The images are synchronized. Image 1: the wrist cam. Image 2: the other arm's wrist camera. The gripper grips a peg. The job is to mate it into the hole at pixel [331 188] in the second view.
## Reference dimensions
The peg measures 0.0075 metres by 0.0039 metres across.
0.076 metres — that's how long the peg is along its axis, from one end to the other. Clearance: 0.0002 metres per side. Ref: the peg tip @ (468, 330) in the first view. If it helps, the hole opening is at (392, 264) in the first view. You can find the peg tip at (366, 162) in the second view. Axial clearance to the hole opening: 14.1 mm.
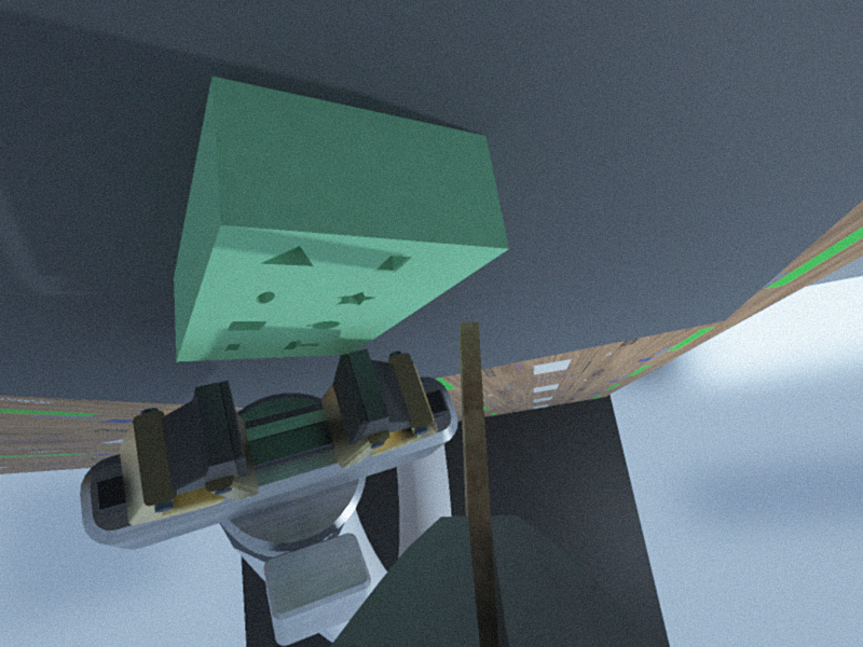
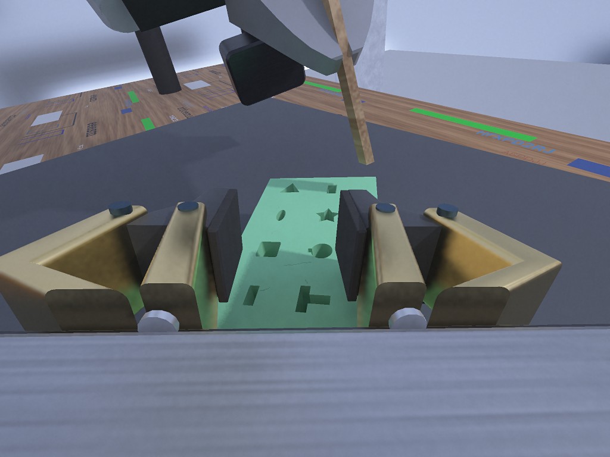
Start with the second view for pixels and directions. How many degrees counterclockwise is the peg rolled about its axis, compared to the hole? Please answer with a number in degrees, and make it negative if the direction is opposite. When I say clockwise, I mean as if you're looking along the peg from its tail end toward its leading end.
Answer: 29

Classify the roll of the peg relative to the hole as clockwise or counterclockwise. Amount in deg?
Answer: 29 deg counterclockwise

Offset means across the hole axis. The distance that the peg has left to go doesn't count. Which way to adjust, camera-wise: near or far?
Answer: Far.

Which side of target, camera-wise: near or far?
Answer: Near.

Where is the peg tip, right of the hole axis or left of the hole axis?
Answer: right

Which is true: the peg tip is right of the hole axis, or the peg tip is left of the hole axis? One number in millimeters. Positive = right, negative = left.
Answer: 16

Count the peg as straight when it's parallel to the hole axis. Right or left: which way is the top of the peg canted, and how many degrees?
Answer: Left, 13 degrees

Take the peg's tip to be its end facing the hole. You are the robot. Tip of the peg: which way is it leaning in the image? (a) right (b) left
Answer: a

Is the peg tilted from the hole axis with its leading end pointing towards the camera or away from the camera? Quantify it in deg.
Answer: 9 deg towards

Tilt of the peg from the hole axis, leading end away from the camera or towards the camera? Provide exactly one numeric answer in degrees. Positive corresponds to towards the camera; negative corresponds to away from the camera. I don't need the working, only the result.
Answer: 9
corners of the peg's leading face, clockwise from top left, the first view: (460, 322), (478, 321), (476, 338), (458, 338)
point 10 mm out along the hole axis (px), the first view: (399, 311)
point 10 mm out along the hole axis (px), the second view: (330, 170)
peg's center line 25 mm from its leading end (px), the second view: (353, 104)
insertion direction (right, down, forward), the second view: [0.11, 0.77, 0.62]
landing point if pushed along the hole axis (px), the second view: (365, 189)
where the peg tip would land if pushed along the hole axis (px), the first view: (457, 269)

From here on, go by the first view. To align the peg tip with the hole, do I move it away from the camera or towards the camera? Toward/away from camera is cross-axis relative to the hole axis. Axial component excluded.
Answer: towards

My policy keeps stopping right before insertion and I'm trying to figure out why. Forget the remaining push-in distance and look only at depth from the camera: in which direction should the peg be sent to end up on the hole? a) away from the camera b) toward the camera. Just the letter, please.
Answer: b
